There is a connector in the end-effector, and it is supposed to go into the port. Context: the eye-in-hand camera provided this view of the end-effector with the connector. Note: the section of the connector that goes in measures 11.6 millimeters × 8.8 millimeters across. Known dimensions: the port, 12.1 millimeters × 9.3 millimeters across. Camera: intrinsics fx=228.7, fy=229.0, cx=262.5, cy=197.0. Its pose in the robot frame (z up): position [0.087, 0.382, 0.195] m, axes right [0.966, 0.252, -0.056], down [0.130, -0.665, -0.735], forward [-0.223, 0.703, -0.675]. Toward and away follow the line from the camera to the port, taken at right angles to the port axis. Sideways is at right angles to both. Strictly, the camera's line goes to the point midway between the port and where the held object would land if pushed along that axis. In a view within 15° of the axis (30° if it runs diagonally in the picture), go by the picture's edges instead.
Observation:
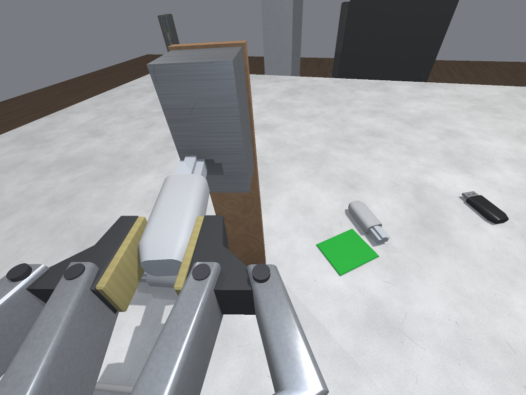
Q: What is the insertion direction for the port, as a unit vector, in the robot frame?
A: [-0.18, 0.98, 0.00]
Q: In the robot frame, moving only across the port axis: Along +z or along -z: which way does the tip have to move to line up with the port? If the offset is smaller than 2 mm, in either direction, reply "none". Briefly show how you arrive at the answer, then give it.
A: Move right ≈ 7.8 mm, along [0.83, 0.15, -0.53]
Move to the far side ≈ -0.6 mm, along [-0.52, -0.10, -0.85]
z: 7.8 × -0.53 + -0.6 × -0.85 = -3.6 mm
Answer: -z
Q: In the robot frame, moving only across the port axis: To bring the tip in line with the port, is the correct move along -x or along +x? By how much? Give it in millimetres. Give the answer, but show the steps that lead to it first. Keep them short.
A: Move right ≈ 7.8 mm, along [0.83, 0.15, -0.53]
Move to the far side ≈ -0.6 mm, along [-0.52, -0.10, -0.85]
x: 7.8 × 0.83 + -0.6 × -0.52 = 6.8 mm
Answer: 6.8 mm +x
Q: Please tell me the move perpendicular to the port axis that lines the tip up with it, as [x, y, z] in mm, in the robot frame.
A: [6.8, 1.3, -3.7]
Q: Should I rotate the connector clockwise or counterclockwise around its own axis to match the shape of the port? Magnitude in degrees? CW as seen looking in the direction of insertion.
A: 1° counterclockwise
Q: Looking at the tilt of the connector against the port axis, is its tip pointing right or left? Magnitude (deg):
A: 7° left
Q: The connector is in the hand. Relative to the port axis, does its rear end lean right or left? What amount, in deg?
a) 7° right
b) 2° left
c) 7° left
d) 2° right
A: a
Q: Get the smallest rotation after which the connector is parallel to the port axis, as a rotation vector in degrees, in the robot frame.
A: [-2, 0, -6]
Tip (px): [194, 165]
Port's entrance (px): [210, 169]
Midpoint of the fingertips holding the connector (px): [176, 229]
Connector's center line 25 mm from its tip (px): [183, 202]
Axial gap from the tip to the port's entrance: 1.8 mm
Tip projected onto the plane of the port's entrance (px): [195, 162]
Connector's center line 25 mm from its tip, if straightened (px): [175, 201]
